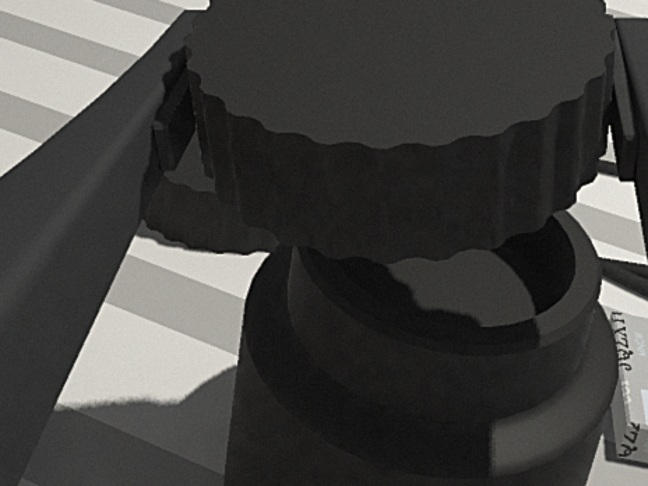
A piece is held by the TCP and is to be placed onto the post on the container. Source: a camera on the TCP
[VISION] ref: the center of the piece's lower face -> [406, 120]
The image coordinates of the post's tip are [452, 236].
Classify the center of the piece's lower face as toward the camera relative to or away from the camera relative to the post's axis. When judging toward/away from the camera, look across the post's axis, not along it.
Toward

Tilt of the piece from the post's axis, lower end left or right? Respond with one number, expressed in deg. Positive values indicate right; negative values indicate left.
10

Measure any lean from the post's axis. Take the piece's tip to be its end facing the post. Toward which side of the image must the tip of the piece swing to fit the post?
Left

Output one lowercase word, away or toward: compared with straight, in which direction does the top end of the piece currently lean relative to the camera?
toward

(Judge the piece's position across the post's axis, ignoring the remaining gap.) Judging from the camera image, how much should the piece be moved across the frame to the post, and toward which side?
10.6 mm toward the right

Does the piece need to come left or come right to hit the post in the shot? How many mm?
Right, 10.6 mm

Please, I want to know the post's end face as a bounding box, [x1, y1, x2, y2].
[303, 154, 596, 344]

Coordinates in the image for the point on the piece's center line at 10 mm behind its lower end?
[404, 62]

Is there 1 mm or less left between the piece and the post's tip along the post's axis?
No

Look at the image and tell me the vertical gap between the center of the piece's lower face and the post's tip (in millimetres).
27.0

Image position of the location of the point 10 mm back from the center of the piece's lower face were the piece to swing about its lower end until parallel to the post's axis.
[417, 60]

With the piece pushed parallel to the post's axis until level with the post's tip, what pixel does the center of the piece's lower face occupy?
[379, 268]
